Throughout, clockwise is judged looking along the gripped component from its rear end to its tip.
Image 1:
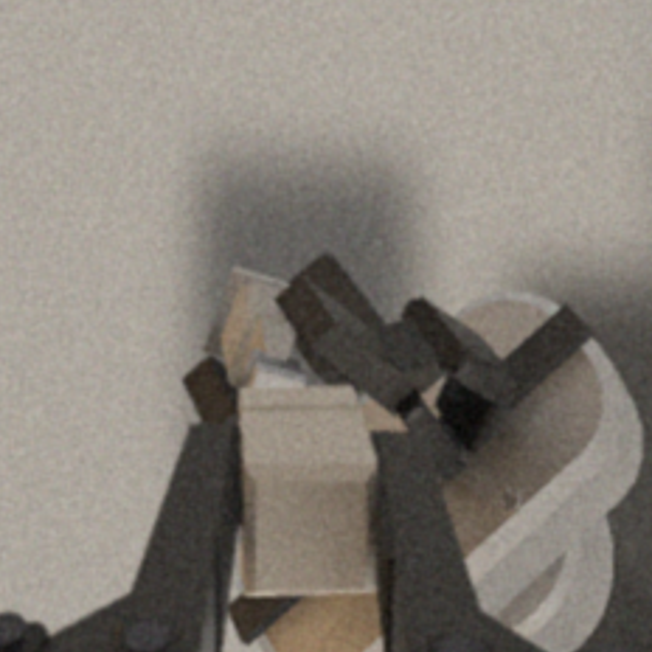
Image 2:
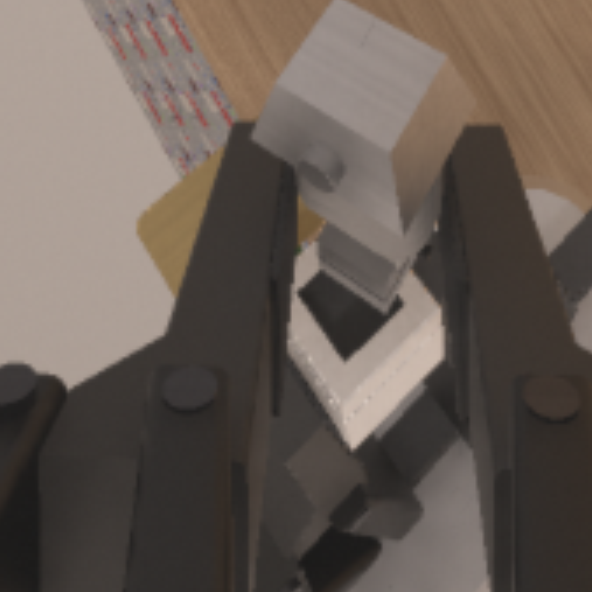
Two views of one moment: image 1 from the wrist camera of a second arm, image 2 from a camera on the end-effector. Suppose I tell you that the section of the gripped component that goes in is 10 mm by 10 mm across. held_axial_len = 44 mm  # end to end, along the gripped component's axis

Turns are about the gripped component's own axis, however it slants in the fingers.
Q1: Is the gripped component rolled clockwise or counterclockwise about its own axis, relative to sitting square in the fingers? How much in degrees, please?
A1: 32° clockwise
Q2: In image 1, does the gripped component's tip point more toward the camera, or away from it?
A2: toward
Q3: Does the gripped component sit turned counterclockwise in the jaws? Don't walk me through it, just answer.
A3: no
